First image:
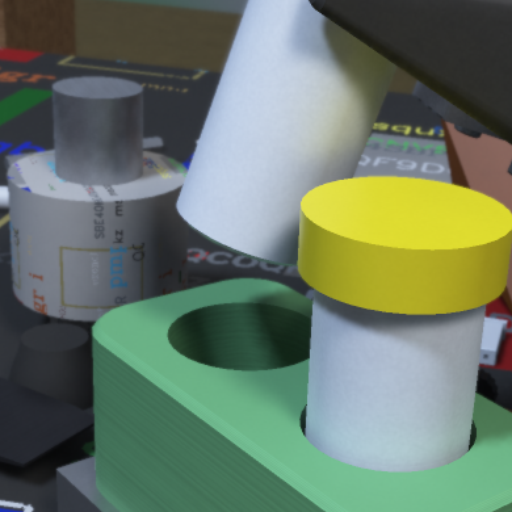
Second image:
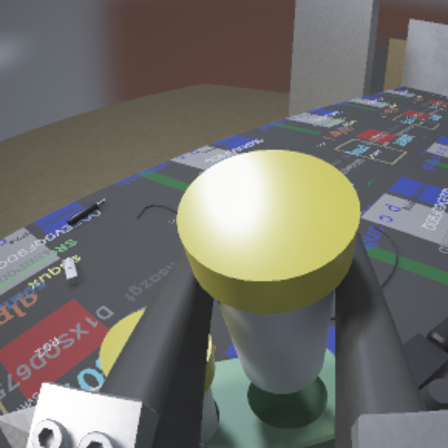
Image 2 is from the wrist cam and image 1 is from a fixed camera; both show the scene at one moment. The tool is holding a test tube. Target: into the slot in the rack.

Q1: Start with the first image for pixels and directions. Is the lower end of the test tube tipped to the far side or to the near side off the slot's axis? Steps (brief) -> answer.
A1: If it were straight, the test tube would be seen about 69° from end-on
It's seen about 72° from end-on
Its top leans 72 - 69 = 3° to the far side, so its lower end points to the near side
=> near side
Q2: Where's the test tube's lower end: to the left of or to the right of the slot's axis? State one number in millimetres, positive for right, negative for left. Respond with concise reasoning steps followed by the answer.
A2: Lower end at (248, 234), slot at (246, 334)
Gap along the axis ≈ 20.8 mm
Pushed straight in, it lands at (244, 340)
Its miss has a component of 2.0 px left
Scale that way ≈ 5.49 px/mm
Offset = 2.0 / 5.49 = 0.4 mm
=> -0.4
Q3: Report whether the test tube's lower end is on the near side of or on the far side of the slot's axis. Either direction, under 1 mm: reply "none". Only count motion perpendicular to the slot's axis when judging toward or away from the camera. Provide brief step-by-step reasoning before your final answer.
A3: The first image: lower end at (248, 234), slot at (246, 334)
The second image: lower end at (282, 355), slot at (287, 394)
Let g be the gap along the axis, d the offset away from the first image's camera, and s the offset to the right in the first image
s ≈ -0.4 mm
In the first image it looks 17.6 mm out along the axis: 0.9 g + 0.43 d = 17.6
In the second image it looks -2.3 mm across the axis (right is positive): 0.96 d - 0.27 s = -2.3
Solving: g = 20.8 mm, d = -2.5 mm
=> near side
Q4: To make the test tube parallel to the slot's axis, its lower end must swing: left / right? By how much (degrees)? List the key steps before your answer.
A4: Lower end at (248, 234)
30 mm back along its center line: (308, 74)
If it were straight, that would be at (253, 64)
The difference has a component of 55.0 px right
At about 6.04 px/mm, that's 55.0 / 6.04 = 9.1 mm
Its top leans asin(9.1 / 30) = 18° that way, so its lower end points left
=> right, 18 degrees
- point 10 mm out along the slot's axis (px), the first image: (248, 284)
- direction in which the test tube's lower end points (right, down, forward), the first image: [-0.37, 0.88, 0.30]
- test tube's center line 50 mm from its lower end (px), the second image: (272, 260)
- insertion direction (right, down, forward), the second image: [-0.07, 0.84, 0.54]
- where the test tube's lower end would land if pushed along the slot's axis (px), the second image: (281, 391)
